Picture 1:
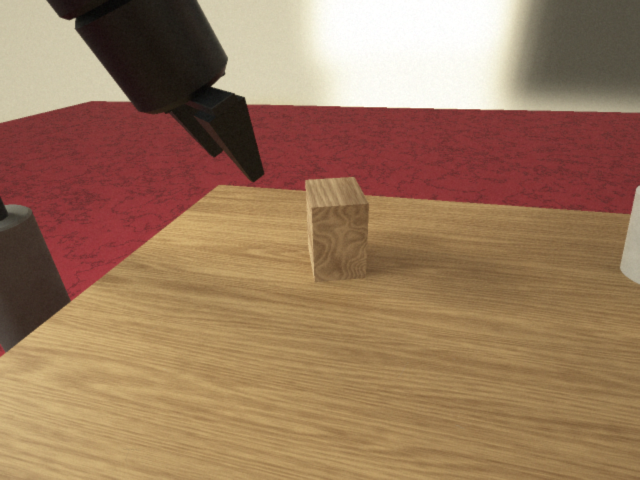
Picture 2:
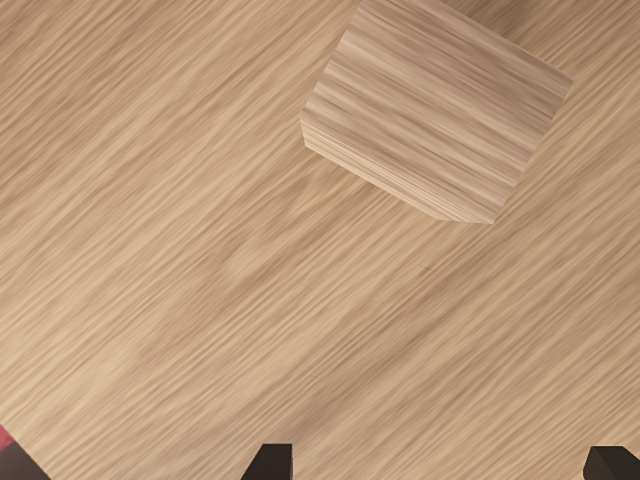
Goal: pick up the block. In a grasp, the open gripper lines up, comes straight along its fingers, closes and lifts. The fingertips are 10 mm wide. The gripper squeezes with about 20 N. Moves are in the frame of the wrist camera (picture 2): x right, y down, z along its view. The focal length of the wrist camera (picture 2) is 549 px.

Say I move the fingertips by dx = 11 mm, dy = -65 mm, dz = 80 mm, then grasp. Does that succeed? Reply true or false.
false
